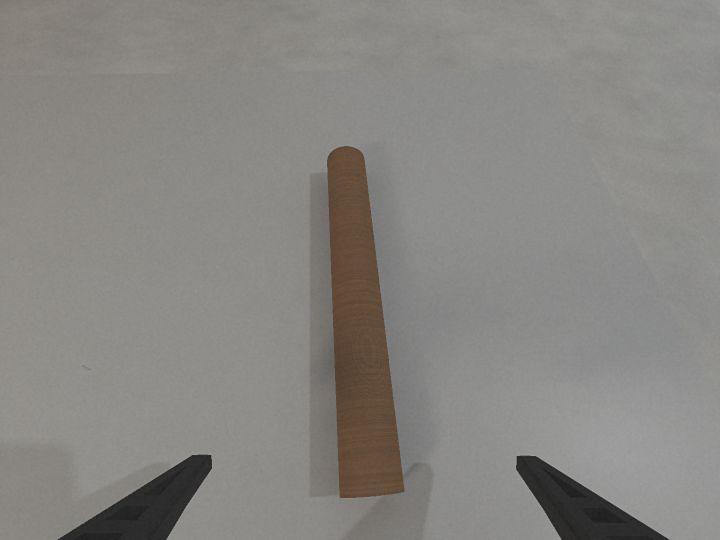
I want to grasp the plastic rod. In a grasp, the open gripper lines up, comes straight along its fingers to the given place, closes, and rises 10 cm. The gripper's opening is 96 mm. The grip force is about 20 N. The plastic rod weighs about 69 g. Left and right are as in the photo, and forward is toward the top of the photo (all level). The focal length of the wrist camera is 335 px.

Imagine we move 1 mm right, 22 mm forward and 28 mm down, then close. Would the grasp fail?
No

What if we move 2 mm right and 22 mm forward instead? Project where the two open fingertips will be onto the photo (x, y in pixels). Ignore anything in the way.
[230, 390] and [505, 390]
